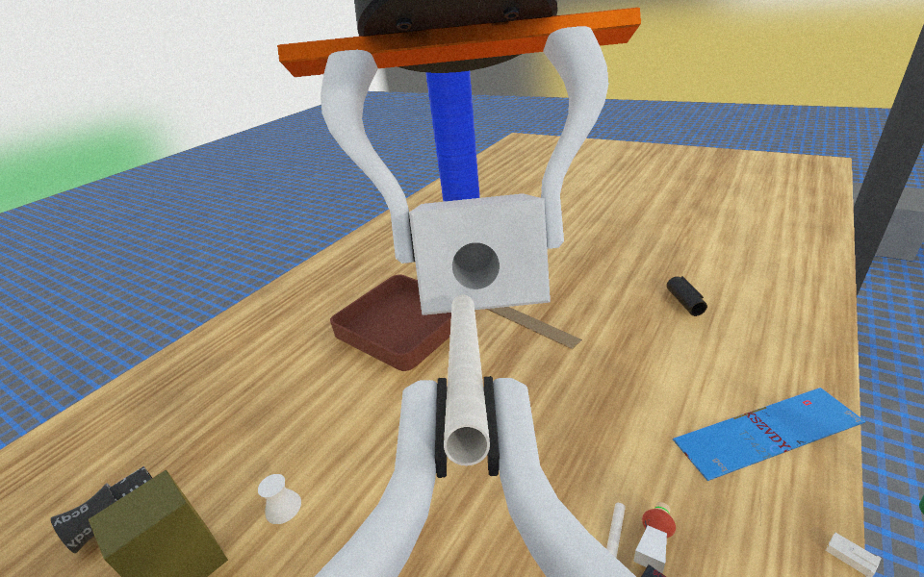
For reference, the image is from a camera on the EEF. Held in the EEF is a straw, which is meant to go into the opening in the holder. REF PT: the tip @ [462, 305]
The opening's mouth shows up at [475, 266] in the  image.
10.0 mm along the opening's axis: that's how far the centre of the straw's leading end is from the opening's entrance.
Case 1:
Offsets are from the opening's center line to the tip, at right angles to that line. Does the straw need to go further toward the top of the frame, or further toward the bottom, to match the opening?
Further toward the top
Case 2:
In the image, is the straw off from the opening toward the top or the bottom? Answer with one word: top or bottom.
bottom
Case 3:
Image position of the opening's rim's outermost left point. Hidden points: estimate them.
[452, 266]
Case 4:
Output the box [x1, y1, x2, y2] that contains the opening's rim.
[452, 242, 499, 289]
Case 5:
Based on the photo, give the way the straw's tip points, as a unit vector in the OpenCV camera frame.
[-0.02, -0.24, 0.97]
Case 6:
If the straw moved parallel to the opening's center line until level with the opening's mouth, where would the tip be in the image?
[462, 297]
